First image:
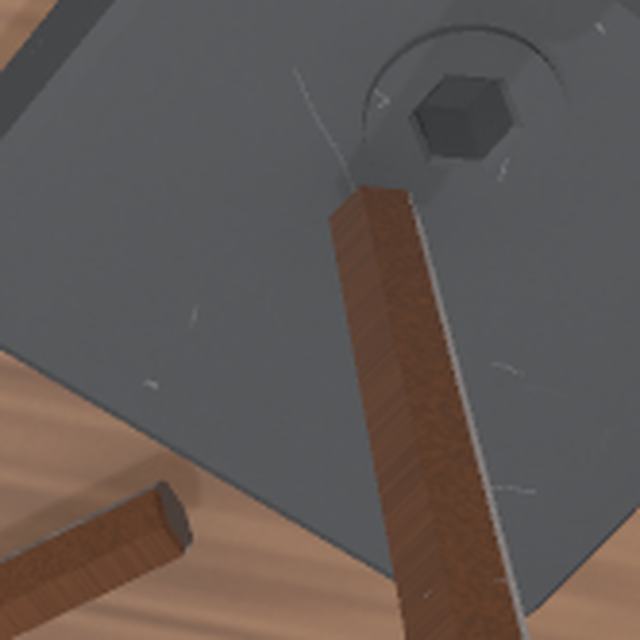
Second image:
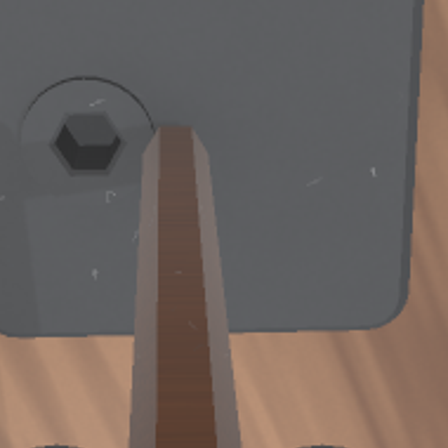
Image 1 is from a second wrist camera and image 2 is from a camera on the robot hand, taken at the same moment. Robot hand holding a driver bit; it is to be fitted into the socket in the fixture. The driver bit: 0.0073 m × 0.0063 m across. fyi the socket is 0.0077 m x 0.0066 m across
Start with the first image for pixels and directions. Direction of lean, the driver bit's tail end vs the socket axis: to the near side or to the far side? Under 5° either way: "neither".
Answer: neither
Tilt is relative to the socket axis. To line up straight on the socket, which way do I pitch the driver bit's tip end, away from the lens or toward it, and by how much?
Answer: Away from the lens, 2°
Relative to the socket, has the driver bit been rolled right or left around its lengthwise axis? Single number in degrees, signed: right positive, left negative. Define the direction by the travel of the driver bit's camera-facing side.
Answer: 2
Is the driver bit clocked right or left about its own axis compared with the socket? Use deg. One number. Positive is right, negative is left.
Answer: 2
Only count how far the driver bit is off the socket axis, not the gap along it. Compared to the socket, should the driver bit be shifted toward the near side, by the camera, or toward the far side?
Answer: Toward the near side, 5.3 mm.
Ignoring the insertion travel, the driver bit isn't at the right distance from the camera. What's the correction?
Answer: Bring it closer to the camera.
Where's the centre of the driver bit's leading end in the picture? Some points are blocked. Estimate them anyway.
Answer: (375, 220)
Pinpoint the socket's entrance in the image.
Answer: (466, 123)
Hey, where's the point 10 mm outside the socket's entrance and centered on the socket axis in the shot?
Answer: (489, 192)
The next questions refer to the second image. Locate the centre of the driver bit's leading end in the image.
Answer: (175, 152)
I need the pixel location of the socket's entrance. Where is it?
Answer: (87, 144)
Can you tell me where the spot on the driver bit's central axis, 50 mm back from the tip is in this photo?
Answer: (182, 369)
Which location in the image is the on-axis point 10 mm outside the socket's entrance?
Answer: (79, 176)
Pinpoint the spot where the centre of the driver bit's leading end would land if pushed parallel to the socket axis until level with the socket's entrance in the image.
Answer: (175, 148)
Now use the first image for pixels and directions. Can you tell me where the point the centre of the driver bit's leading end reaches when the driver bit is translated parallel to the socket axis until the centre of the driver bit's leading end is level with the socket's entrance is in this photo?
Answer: (373, 211)
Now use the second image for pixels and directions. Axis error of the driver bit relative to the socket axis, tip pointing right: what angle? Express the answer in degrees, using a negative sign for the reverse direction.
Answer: -1
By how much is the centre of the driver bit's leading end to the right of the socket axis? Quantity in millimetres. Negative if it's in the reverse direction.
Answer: 9.9
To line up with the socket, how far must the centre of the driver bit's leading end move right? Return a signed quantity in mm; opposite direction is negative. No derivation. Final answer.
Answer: -9.9
